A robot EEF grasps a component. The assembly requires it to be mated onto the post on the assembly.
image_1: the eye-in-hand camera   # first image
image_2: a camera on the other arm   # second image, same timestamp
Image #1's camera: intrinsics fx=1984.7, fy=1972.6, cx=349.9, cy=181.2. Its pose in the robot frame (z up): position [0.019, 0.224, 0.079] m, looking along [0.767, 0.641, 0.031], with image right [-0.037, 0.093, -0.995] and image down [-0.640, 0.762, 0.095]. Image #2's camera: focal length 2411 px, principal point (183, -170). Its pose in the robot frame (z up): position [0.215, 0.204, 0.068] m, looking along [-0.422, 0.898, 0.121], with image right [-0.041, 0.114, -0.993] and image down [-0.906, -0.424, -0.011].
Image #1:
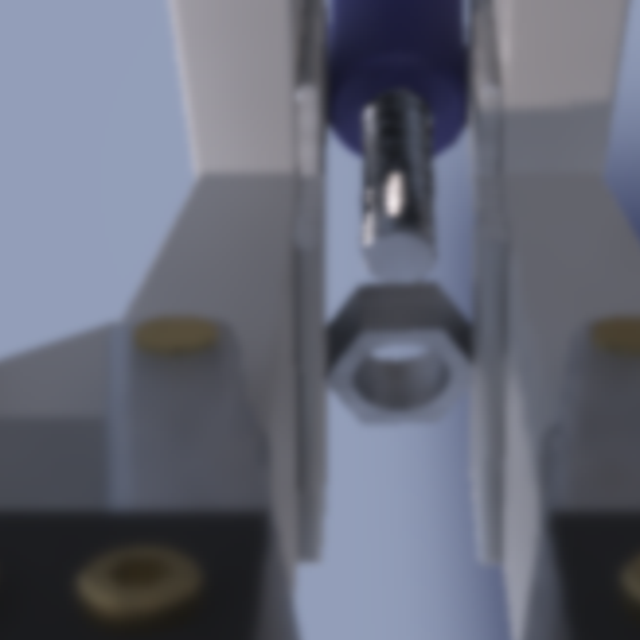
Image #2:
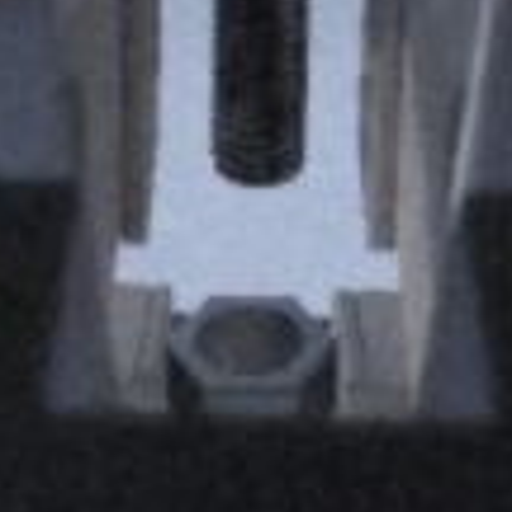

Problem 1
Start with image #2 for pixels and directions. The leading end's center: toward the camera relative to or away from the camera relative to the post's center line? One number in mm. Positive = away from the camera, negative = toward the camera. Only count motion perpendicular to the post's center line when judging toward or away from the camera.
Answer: -3.3

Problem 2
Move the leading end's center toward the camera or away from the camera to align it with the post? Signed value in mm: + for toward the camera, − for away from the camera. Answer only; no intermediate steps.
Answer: -3.3

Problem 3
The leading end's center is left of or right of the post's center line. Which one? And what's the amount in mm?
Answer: Left, 0.2 mm

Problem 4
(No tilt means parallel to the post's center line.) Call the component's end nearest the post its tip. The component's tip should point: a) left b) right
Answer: b

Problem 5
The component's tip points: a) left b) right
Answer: a
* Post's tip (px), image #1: (398, 259)
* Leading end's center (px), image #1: (397, 327)
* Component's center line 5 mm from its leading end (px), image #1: (401, 377)
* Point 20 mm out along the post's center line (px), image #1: (400, 450)
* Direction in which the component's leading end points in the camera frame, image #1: [-0.04, -0.66, 0.75]
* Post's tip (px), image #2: (257, 163)
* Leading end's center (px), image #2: (249, 340)
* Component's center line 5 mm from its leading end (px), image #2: (252, 403)
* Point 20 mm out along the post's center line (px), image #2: (250, 421)
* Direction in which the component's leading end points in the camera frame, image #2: [-0.05, -0.89, -0.44]
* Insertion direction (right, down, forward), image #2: [0.01, -0.90, -0.43]
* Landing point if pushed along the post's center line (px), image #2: (253, 193)
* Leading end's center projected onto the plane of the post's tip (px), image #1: (396, 227)
